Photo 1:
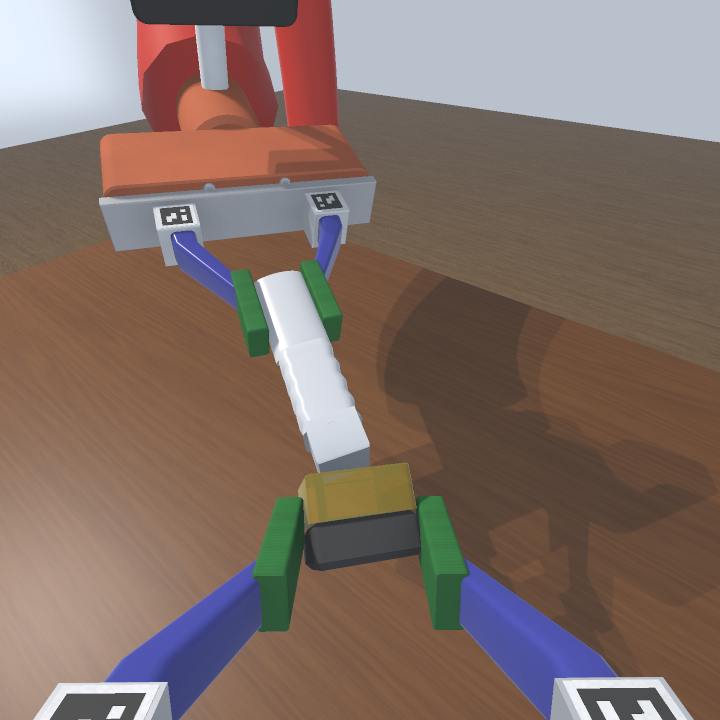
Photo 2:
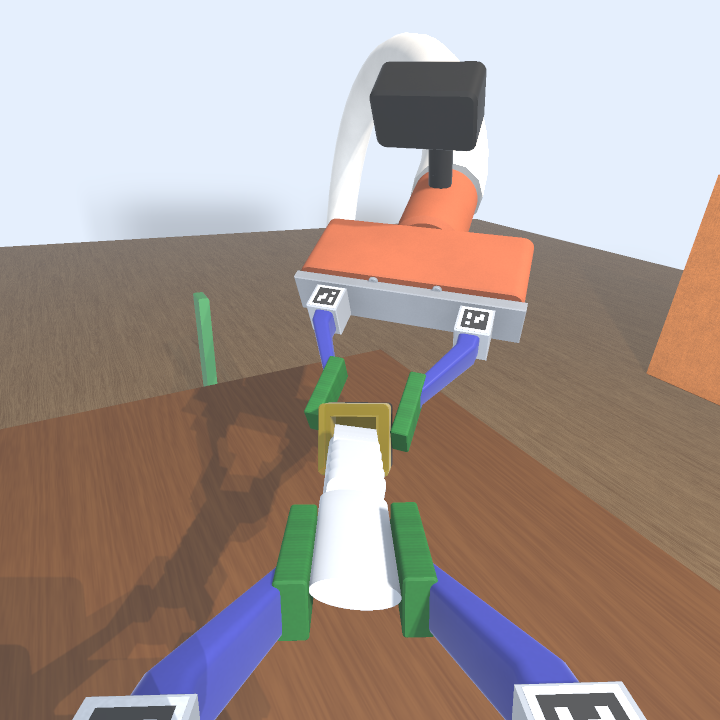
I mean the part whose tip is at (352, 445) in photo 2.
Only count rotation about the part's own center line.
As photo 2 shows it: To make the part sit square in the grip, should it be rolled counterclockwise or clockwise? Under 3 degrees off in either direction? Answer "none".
Counterclockwise
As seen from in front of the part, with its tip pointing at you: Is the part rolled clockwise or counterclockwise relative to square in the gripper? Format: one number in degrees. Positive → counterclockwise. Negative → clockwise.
9
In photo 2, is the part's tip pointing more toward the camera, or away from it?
Away
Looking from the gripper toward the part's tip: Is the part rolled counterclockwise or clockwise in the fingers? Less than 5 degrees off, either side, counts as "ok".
Clockwise
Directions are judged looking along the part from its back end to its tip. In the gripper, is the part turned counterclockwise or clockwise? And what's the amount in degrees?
Clockwise, 9 degrees
